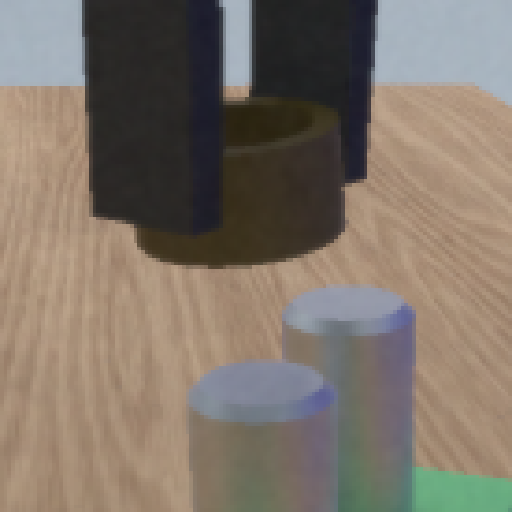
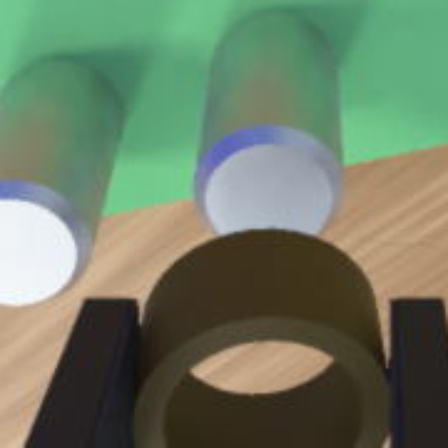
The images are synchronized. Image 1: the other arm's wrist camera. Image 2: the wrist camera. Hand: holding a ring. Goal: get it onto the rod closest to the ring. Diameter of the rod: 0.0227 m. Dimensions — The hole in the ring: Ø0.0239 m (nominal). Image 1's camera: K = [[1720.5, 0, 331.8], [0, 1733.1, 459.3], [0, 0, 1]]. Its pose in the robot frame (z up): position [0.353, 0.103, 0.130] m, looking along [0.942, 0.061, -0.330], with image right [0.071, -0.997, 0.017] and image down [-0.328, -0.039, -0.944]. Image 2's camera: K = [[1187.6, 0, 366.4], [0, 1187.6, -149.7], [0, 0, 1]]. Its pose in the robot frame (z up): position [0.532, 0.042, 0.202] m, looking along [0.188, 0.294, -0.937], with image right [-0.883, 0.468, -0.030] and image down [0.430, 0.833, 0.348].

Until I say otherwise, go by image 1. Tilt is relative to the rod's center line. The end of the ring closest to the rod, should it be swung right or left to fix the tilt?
It should be swung left.
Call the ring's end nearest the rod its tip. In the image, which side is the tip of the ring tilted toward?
Right
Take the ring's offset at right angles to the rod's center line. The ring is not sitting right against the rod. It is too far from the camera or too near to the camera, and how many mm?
Too far from the camera, by 2.2 mm.
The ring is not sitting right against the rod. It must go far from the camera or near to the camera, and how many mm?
Near to the camera, by 2.2 mm.
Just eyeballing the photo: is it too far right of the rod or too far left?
It's too far left.
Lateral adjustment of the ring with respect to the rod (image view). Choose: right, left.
Right
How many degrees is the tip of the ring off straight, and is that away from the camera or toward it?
2°, away from the camera
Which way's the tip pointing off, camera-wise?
Away from the camera.
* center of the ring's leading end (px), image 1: [241, 232]
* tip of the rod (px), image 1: [261, 382]
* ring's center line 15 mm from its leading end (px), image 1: [232, 131]
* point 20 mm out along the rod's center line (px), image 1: [257, 253]
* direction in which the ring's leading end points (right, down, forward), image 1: [0.07, 0.90, 0.43]
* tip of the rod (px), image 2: [268, 199]
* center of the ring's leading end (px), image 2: [260, 323]
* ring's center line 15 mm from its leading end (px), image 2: [264, 414]
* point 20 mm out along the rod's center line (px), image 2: [265, 291]
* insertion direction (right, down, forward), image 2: [-0.05, -0.33, 0.94]
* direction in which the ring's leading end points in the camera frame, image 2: [-0.11, -0.36, 0.93]
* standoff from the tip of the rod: 22.4 mm
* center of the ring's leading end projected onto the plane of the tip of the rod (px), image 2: [265, 216]
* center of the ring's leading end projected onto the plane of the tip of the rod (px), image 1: [246, 377]
